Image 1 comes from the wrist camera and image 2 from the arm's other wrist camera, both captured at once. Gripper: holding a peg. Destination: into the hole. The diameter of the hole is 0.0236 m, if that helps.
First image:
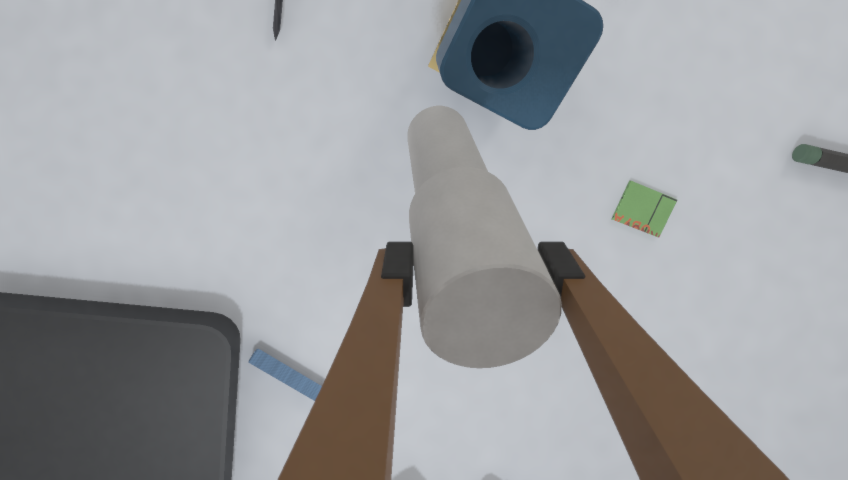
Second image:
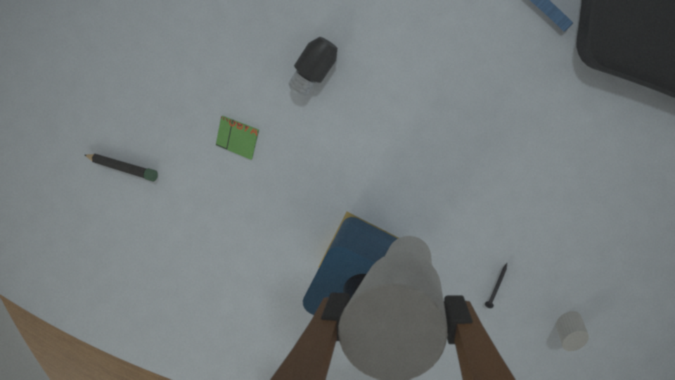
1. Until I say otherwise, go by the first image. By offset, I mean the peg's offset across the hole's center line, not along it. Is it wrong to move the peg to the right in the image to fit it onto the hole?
No
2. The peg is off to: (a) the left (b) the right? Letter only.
a
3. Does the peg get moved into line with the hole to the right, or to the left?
right
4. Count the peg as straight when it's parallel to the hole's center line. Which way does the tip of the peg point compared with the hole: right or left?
Left
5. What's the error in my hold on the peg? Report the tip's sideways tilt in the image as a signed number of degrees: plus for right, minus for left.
-5°
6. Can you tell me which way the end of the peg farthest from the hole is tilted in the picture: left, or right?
Right
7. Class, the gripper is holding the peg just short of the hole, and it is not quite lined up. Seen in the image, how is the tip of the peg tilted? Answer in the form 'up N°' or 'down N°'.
up 9°
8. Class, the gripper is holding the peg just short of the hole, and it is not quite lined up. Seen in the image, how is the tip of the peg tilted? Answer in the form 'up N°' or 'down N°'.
up 9°
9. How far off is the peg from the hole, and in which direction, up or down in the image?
26.6 mm down
